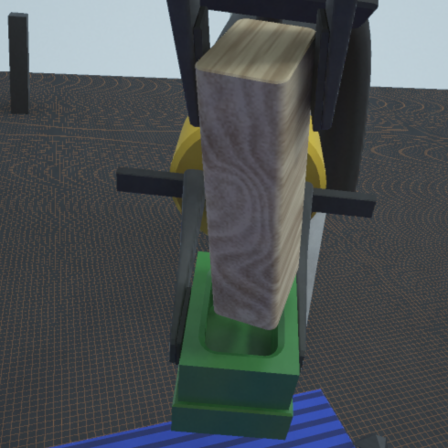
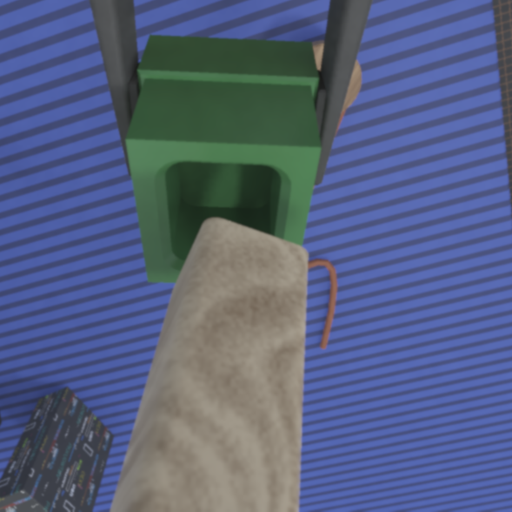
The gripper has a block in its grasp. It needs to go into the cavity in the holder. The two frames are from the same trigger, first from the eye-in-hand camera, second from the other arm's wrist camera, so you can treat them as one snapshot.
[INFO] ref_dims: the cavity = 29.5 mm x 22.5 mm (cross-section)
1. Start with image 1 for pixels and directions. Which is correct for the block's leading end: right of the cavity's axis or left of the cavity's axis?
right

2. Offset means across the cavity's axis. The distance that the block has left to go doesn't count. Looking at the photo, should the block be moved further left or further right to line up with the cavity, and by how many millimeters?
Further left, 3.2 mm

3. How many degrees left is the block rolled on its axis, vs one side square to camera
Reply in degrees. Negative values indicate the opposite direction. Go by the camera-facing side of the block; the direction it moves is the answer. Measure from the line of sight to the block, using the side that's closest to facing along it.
19

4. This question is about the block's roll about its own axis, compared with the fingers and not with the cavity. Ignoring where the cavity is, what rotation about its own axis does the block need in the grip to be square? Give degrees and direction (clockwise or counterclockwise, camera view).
18° counterclockwise

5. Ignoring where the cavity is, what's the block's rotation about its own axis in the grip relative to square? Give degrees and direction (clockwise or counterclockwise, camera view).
18° clockwise

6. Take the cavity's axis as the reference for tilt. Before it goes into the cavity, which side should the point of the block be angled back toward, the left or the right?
It should be angled back toward the left.

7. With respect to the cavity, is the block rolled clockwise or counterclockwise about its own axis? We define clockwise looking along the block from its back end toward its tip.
clockwise
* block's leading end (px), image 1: (257, 286)
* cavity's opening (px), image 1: (243, 307)
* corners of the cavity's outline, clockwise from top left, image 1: (213, 266), (278, 273), (278, 353), (202, 347)
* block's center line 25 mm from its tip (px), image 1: (258, 228)
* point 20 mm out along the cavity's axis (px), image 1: (250, 266)
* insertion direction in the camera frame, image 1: [-0.12, 0.80, 0.59]
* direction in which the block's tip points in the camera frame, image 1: [-0.01, 0.81, 0.59]
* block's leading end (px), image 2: (235, 273)
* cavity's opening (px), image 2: (222, 224)
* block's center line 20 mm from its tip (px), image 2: (218, 373)
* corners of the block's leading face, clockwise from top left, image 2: (207, 211), (313, 248), (258, 322), (170, 294)
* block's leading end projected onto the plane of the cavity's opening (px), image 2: (237, 227)
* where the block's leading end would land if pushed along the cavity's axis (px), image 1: (253, 309)
